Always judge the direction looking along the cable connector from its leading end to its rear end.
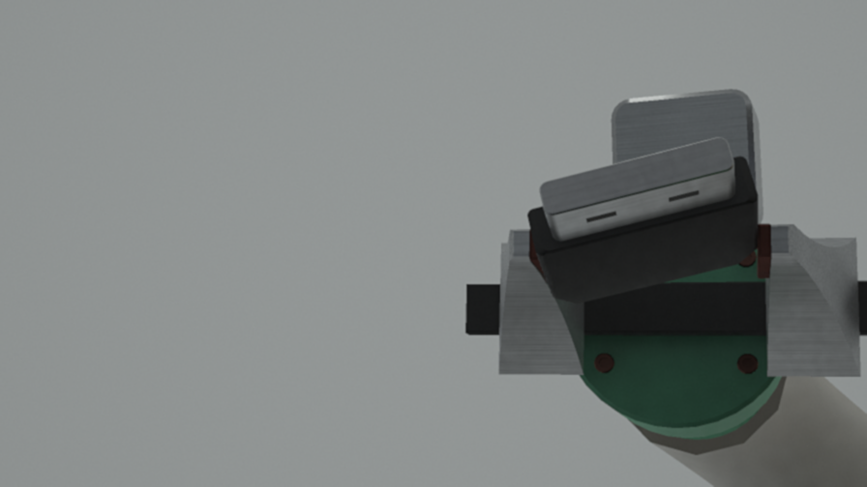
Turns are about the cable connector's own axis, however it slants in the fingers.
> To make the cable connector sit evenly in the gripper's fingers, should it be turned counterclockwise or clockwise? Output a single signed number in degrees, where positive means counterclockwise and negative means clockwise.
-14.6
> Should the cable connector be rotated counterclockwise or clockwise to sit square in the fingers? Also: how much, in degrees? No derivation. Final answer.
14.6° clockwise
